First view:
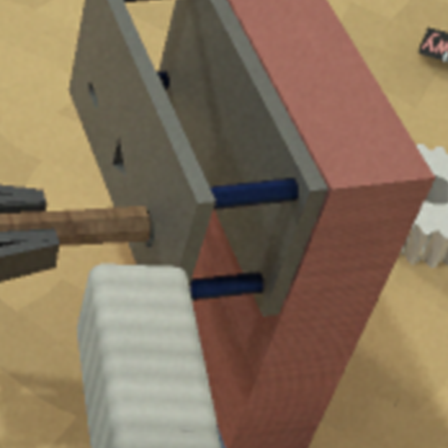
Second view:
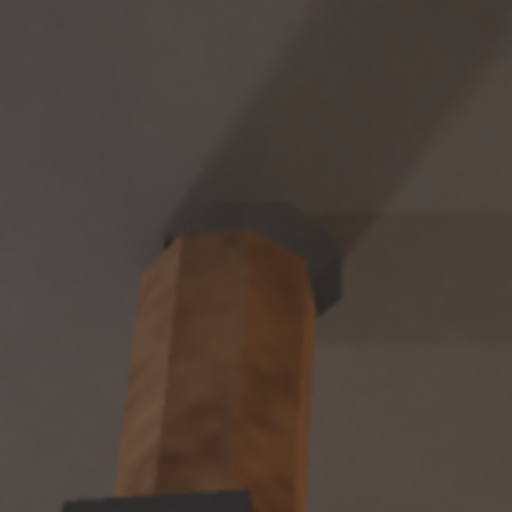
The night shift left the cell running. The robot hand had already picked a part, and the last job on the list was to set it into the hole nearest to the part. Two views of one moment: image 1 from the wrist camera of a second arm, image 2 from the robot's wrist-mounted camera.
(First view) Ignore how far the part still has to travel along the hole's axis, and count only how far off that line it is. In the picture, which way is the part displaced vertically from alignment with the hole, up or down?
Up
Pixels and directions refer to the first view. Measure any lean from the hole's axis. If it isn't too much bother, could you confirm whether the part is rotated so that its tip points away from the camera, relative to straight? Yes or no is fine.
No
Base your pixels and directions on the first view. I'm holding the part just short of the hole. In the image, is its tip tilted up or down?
Down
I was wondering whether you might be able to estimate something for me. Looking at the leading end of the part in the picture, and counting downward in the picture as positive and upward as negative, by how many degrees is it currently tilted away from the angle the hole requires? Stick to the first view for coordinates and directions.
+3°
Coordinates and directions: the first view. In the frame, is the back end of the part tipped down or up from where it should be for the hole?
up
